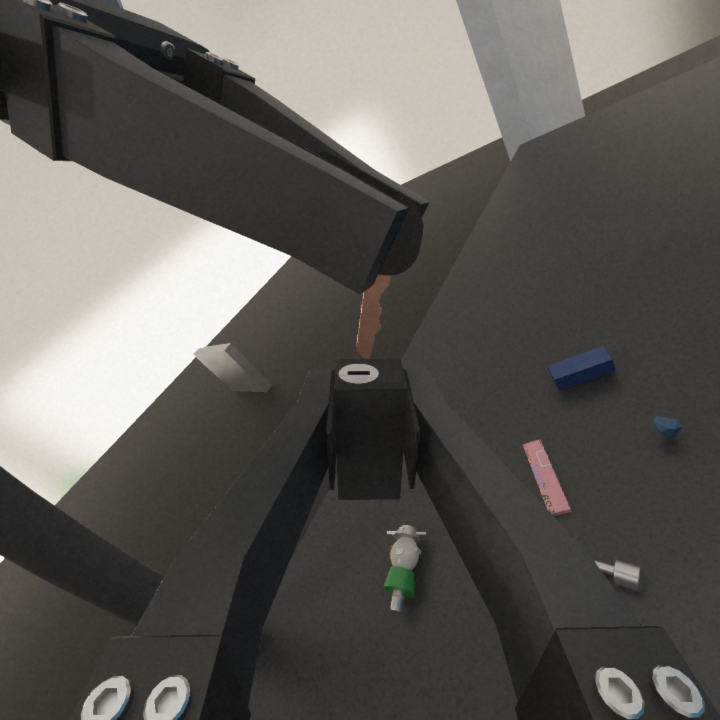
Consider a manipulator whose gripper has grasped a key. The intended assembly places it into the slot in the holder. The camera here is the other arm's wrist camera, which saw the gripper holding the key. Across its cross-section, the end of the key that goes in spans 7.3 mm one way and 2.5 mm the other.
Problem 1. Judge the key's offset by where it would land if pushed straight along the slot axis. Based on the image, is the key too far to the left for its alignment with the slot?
No
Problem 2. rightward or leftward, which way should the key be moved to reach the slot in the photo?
leftward
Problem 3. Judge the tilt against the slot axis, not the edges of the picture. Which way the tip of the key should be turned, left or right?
It should be turned to the right.
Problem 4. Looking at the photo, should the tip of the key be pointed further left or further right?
It should be pointed further right.
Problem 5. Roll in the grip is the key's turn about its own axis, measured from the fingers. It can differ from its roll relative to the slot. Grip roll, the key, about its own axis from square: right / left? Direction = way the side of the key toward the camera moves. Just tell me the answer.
right
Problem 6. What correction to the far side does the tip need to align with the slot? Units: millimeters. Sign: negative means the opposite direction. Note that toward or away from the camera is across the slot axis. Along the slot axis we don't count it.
-2.3
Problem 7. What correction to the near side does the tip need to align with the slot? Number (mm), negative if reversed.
2.3
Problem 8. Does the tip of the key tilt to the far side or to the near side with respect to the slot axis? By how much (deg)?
0°
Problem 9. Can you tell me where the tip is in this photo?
x=366, y=356
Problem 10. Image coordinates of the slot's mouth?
x=358, y=373
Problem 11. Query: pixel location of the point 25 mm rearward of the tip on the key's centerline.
x=377, y=283
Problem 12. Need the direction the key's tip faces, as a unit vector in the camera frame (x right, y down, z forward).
[-0.13, 0.88, 0.46]
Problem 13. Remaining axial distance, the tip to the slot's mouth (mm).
5.1 mm
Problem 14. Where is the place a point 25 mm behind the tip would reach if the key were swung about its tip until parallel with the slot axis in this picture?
x=366, y=282
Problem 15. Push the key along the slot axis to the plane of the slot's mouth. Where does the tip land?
x=365, y=369
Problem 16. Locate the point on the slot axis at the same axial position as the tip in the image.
x=358, y=359
